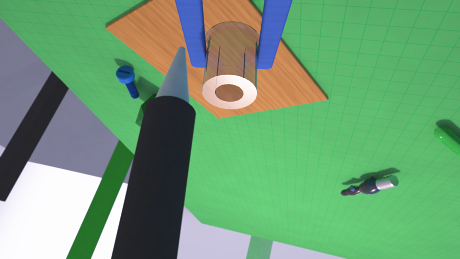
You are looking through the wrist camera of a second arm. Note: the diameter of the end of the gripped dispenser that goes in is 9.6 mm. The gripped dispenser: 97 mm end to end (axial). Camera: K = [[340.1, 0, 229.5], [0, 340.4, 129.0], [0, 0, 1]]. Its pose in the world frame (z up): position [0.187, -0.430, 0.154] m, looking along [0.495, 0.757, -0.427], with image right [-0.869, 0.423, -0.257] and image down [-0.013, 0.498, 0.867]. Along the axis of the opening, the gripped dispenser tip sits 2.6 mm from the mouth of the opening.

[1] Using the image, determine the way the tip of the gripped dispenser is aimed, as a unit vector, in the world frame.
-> [0.22, 0.00, -0.97]
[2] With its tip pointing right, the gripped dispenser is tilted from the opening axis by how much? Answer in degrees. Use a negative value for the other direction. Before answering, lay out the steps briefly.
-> Tip at (182, 48)
50 mm back along its center line: (151, 221)
If it were straight, that would be at (151, 221)
The difference has a component of 0.0 px right
At about 4.84 px/mm, that's 0.0 / 4.84 = 0.0 mm
Its back end leans asin(0.0 / 50) = 0° that way
Answer: 0
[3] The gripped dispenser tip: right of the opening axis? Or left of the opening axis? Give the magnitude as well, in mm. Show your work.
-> Tip at (182, 48), opening at (229, 93)
Gap along the axis ≈ 2.6 mm
Pushed straight in, it lands at (183, 42)
Its miss has a component of 51.3 px left
Scale that way ≈ 3.15 px/mm
Offset = 51.3 / 3.15 = 16.3 mm
Answer: left, 16.3 mm
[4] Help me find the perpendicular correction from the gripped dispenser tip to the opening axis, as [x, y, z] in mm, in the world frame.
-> [-2.4, 26.4, -0.5]
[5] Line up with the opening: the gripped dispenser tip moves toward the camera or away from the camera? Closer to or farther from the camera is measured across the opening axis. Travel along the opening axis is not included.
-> away
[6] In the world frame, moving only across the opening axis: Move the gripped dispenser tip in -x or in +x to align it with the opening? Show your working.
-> Move right ≈ 16.3 mm, along [-0.82, 0.54, -0.19]
Move away from the camera ≈ 20.9 mm, along [0.53, 0.84, 0.12]
x: 16.3 × -0.82 + 20.9 × 0.53 = -2.3 mm
Answer: -x
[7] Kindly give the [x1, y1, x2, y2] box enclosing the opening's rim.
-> [214, 84, 243, 101]
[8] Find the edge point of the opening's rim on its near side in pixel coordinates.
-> (231, 84)
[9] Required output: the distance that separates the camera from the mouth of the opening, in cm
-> 11.9 cm
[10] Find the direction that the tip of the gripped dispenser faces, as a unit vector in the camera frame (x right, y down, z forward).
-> [0.05, -0.85, 0.53]
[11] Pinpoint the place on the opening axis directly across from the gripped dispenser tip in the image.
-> (228, 99)
